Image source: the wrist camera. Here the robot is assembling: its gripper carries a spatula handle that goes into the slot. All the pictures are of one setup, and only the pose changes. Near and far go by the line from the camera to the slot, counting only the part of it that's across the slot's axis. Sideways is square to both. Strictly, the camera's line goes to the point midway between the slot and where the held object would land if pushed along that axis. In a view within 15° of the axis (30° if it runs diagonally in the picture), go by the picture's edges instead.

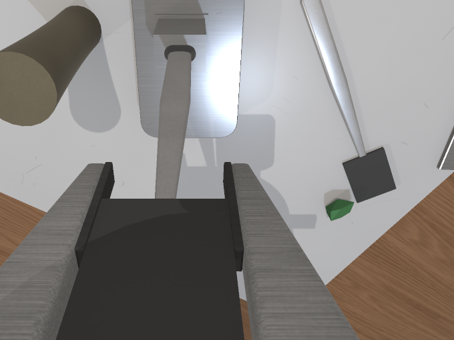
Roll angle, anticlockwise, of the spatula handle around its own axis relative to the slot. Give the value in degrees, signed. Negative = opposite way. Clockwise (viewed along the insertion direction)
0
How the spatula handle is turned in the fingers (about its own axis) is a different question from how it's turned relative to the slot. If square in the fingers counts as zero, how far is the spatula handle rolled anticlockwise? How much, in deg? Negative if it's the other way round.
0
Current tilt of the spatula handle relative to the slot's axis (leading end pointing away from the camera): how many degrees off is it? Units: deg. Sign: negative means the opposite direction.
0
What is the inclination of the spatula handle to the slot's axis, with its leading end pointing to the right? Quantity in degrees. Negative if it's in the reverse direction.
0
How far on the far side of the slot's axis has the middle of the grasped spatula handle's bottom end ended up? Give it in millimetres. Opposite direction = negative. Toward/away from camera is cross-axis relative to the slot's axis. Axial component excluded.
0.0
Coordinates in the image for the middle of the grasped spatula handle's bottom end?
(180, 53)

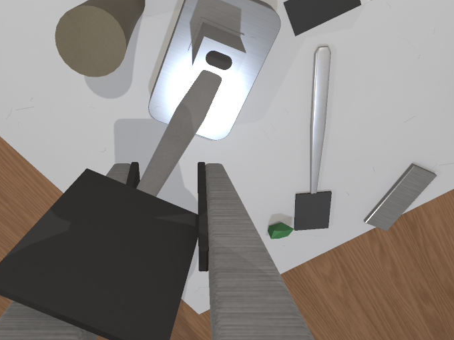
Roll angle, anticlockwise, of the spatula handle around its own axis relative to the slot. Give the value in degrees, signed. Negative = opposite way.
1
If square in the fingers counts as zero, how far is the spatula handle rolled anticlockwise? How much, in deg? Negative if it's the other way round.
-21
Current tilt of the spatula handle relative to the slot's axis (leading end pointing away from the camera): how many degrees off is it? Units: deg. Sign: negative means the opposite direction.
7
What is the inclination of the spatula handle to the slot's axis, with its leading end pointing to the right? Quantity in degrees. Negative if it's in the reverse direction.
9
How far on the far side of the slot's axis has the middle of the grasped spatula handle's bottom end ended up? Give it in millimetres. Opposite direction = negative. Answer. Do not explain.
-2.6
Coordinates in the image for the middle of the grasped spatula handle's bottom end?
(212, 75)

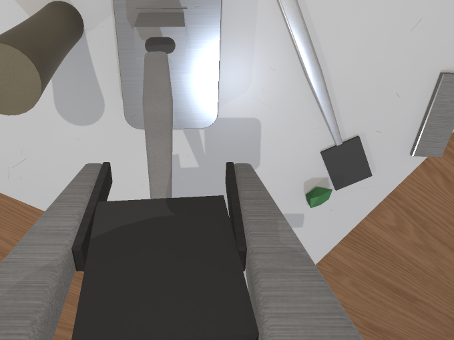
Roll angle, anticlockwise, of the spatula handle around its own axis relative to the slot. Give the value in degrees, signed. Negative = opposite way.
0
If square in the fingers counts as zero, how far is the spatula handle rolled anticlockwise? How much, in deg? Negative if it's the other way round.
0
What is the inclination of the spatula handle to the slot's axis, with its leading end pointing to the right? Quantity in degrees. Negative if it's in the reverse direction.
-3
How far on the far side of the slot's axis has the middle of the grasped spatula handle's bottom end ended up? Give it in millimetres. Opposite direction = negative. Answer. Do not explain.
1.5
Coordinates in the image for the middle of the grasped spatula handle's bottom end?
(156, 54)

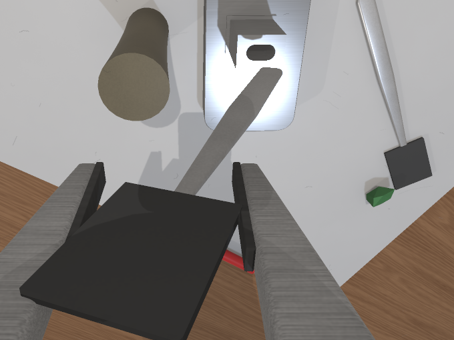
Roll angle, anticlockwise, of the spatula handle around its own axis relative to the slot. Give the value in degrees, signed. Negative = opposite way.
0
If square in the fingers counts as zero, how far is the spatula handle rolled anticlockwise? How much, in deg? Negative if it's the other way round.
-1
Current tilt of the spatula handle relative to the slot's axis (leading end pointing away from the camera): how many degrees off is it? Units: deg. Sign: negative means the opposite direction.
16
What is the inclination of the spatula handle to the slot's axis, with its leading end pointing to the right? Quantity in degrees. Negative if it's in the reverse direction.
15
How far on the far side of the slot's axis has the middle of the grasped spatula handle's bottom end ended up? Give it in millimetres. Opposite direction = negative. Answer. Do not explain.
2.3
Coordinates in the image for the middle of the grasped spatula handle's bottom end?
(272, 70)

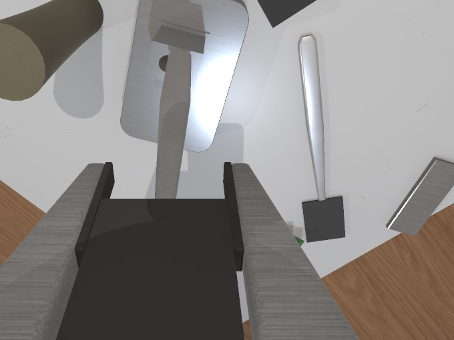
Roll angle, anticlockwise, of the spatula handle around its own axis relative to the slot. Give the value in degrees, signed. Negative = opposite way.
14
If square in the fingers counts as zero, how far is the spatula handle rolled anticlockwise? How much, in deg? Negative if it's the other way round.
0
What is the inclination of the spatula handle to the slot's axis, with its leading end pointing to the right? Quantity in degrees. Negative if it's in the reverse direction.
-3
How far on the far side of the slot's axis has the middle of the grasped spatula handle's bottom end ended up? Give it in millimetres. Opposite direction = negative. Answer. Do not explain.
-6.9
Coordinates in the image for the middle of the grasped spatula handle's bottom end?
(180, 53)

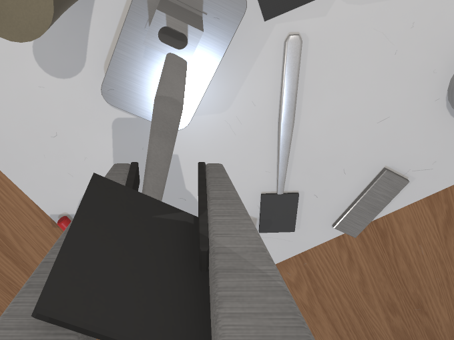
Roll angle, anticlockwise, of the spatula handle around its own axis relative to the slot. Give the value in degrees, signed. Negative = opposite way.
-3
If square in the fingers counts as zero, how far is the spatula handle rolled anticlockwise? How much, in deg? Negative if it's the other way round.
-27
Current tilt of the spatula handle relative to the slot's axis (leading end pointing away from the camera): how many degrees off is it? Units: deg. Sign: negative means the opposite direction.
1
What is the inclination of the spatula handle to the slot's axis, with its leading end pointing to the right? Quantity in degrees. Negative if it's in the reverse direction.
1
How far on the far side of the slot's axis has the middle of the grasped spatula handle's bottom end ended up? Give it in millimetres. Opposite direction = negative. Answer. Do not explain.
6.6
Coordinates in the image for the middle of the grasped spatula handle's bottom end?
(177, 58)
